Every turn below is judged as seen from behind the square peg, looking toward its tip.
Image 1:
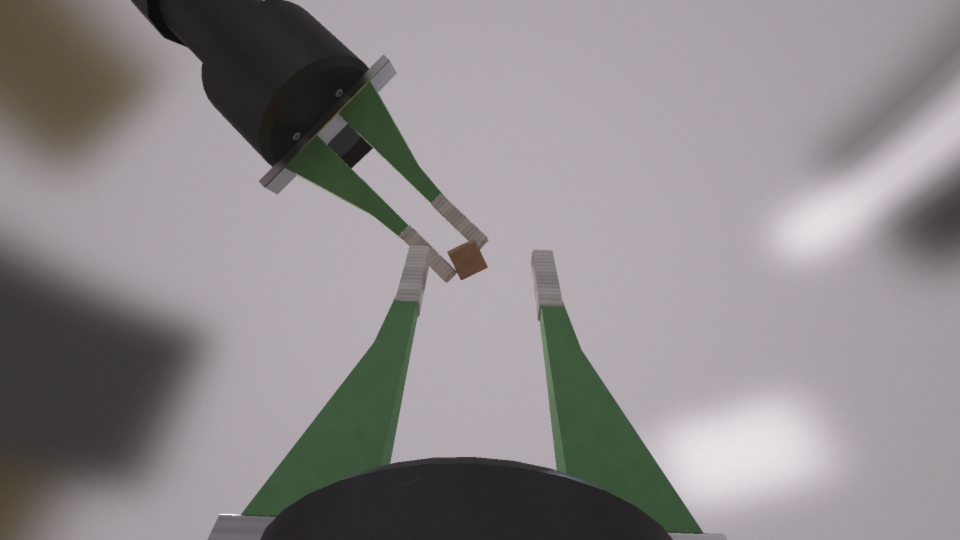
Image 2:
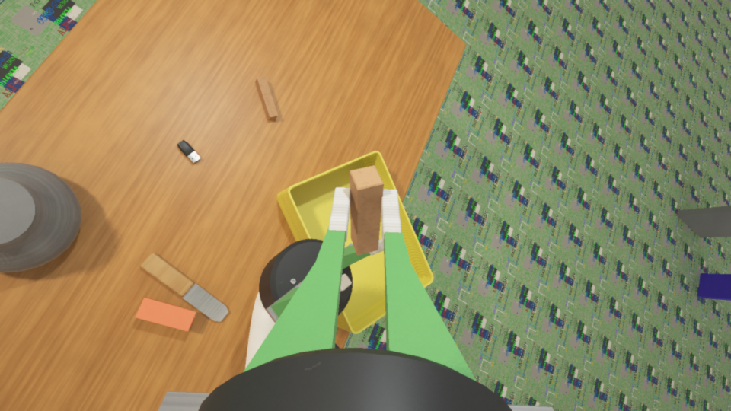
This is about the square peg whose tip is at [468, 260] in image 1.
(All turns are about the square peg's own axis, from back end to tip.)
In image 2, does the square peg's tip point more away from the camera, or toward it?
away
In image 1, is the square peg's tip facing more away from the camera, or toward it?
toward
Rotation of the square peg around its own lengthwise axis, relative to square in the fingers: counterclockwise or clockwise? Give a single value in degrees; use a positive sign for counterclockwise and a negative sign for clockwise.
20
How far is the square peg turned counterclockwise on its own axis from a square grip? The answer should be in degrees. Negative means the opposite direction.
20
